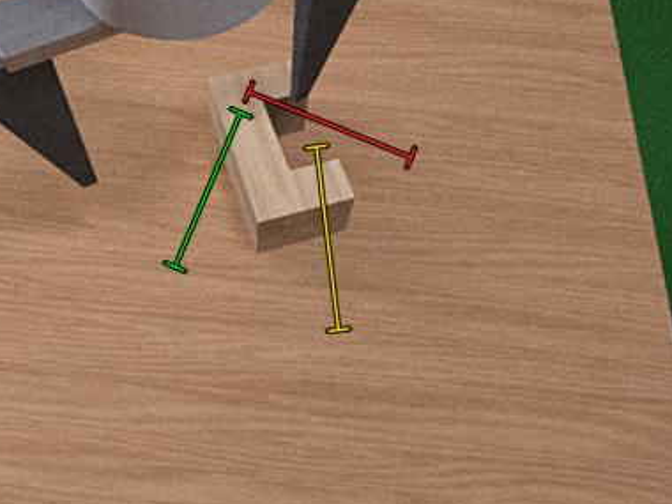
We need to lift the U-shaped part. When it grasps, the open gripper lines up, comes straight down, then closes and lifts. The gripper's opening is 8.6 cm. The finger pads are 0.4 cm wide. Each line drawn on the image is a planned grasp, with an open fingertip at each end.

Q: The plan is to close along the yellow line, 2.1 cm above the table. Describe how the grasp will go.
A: It's held firmly, and lifts cleanly.
